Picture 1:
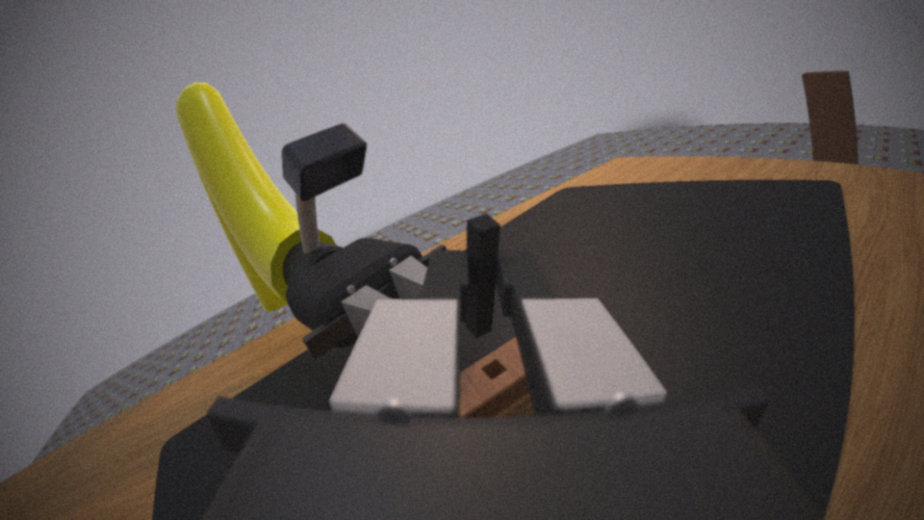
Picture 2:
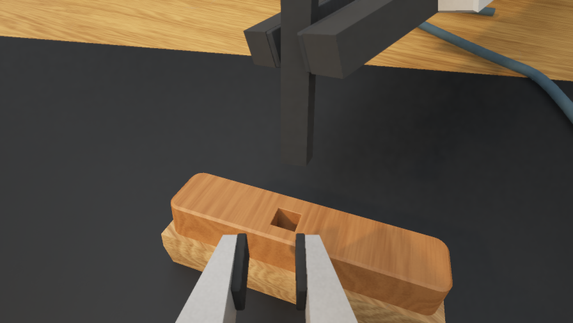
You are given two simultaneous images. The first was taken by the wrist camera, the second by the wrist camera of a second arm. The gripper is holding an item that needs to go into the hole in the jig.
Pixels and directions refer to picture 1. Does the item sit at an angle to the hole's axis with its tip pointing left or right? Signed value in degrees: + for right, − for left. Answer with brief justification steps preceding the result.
Tip at (478, 328)
50 mm back along its center line: (482, 233)
If it were straight, that would be at (451, 230)
The difference has a component of 29.5 px right
At about 2.86 px/mm, that's 29.5 / 2.86 = 10.3 mm
Its tail end leans asin(10.3 / 50) = 12° that way, so its tip points left
Answer: -12

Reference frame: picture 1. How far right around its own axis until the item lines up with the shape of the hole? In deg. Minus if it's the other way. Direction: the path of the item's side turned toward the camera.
1

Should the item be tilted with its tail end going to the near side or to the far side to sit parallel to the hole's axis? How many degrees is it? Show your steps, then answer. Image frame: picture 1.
If it were straight, the item would be seen about 46° from end-on
It's seen about 40° from end-on
Its tail end leans 46 - 40 = 6° to the near side, so its tip points to the far side
Answer: 6° to the far side

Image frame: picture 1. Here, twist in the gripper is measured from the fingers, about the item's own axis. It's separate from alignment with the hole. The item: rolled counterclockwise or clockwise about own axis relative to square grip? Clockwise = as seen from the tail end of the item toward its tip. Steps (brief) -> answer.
Across its tip, its midline runs from (470, 332) to (486, 324)
Square in the fingers, that would run from (469, 328) to (488, 328)
So it's rolled about 31° counterclockwise
Answer: counterclockwise
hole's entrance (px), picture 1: (493, 369)
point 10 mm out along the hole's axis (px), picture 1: (490, 356)
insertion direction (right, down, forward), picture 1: [0.22, 0.81, 0.55]
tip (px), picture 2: (297, 160)
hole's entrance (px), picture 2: (286, 219)
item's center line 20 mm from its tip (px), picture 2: (298, 97)
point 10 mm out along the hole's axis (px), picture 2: (288, 199)
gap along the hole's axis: 28.7 mm
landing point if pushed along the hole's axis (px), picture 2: (289, 222)
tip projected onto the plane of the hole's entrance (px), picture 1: (490, 369)

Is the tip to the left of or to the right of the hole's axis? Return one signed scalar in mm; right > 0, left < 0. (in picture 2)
1.1
